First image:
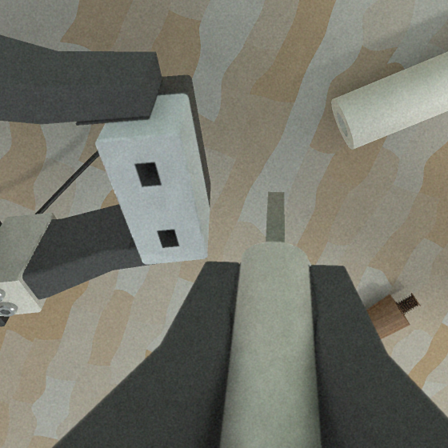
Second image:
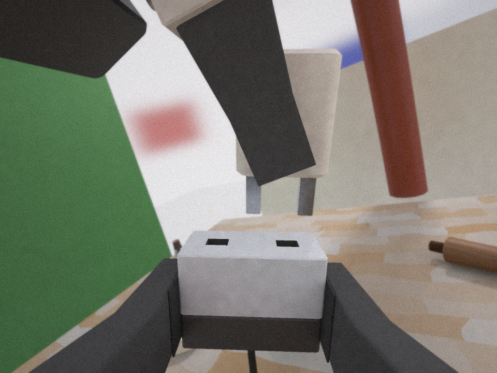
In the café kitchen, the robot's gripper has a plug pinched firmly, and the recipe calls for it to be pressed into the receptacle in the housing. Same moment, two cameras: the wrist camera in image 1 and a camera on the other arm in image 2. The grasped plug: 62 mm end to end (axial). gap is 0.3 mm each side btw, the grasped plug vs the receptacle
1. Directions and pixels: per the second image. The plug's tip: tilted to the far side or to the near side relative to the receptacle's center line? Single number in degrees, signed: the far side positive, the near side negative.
7
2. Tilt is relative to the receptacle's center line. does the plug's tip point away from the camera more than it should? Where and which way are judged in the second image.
yes
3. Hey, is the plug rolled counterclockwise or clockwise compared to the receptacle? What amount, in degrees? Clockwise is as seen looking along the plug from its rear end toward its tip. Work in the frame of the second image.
2° clockwise
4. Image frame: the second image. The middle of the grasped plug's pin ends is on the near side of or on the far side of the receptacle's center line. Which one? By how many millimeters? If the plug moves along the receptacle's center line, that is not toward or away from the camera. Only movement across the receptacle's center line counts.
29.3 mm to the far side
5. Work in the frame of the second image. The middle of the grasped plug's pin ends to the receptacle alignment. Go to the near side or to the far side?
near side
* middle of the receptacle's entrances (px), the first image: (159, 209)
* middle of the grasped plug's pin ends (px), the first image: (275, 230)
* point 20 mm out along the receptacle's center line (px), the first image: (144, 279)
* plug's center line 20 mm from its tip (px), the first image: (273, 297)
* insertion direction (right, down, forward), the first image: [-0.09, -0.60, 0.80]
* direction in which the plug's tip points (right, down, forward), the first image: [0.04, -0.60, 0.80]
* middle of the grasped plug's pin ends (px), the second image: (278, 213)
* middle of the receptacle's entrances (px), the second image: (252, 242)
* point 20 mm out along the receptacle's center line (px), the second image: (253, 180)
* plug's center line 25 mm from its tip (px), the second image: (281, 156)
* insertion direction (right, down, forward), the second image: [-0.01, 0.98, 0.21]
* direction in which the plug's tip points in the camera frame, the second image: [0.00, 0.94, 0.33]
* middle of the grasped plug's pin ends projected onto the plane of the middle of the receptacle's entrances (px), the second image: (278, 214)
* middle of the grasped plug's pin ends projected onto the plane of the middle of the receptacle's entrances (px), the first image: (275, 229)
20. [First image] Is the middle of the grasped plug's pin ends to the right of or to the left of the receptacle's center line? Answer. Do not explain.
right
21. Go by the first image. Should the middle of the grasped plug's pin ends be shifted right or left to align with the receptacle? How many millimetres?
29.8 mm left
